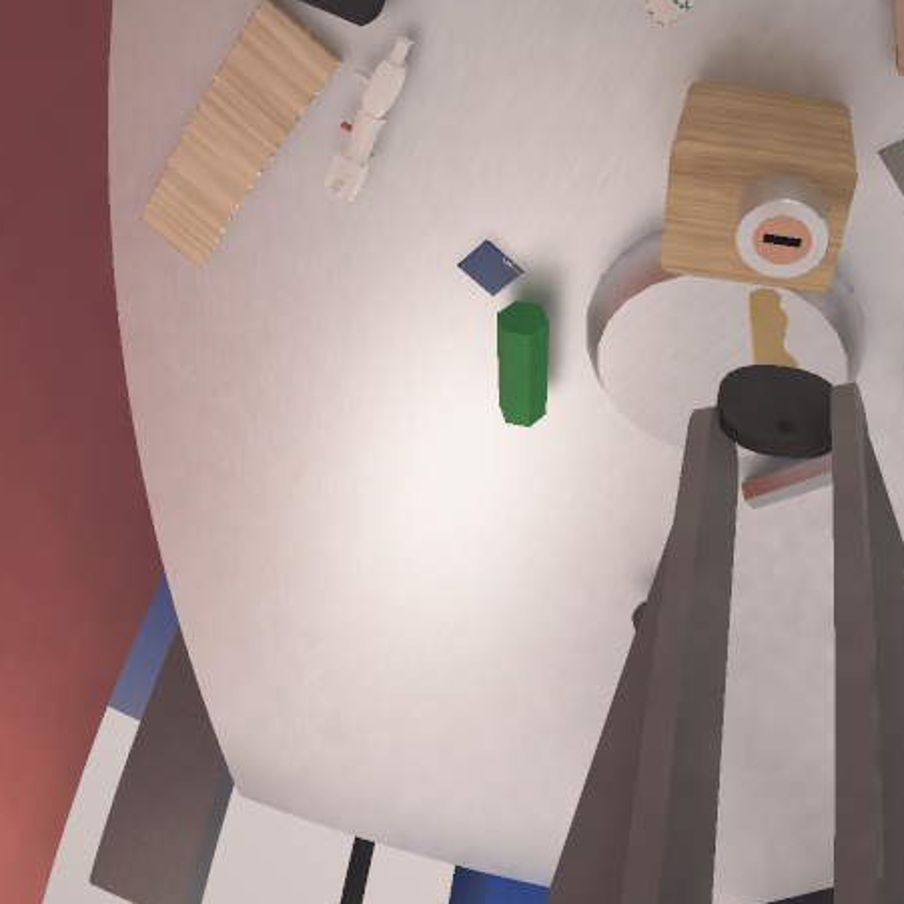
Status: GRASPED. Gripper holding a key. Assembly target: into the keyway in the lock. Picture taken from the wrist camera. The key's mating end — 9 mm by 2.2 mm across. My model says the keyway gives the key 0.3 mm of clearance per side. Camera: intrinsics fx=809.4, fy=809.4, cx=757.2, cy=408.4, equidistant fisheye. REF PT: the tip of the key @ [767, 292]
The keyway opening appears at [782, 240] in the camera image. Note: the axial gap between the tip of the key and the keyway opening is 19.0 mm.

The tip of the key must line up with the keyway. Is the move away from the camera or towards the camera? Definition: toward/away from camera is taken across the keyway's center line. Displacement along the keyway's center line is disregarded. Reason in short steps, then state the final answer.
Leading end at [767, 292], keyway at [782, 240]
Gap along the axis ≈ 19.0 mm
Pushed straight in, it lands at [769, 246]
Its miss has a component of 6.5 px away from the camera
Scale that way ≈ 3.26 px/mm
Offset = 6.5 / 3.26 = 2.0 mm
Final answer: towards
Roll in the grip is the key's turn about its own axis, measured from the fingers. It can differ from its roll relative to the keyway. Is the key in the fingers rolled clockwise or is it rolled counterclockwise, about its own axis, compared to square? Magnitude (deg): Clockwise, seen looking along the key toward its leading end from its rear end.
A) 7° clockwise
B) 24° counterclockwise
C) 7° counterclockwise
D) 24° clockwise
D
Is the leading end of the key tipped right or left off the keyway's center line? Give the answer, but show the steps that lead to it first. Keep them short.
Leading end at [767, 292]
50 mm back along its center line: [783, 425]
If it were straight, that would be at [758, 454]
The difference has a component of 23.9 px right
At about 5.35 px/mm, that's 23.9 / 5.35 = 4.5 mm
Its rear end leans asin(4.5 / 50) = 5° that way, so its leading end points left
Final answer: left
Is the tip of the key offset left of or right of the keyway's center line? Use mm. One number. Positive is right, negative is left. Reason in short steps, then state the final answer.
Leading end at [767, 292], keyway at [782, 240]
Gap along the axis ≈ 19.0 mm
Pushed straight in, it lands at [769, 246]
Its miss has a component of 12.4 px left
Scale that way ≈ 3.98 px/mm
Offset = 12.4 / 3.98 = 3.1 mm
Final answer: -3.1
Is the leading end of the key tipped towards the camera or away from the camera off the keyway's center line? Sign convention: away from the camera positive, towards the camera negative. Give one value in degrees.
9
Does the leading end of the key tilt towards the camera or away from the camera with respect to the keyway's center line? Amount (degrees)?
9° away
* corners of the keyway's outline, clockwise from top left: [764, 233], [802, 239], [800, 247], [762, 242]
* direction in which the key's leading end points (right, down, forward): [-0.05, -0.61, 0.79]
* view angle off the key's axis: 29°
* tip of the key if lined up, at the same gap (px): [780, 286]
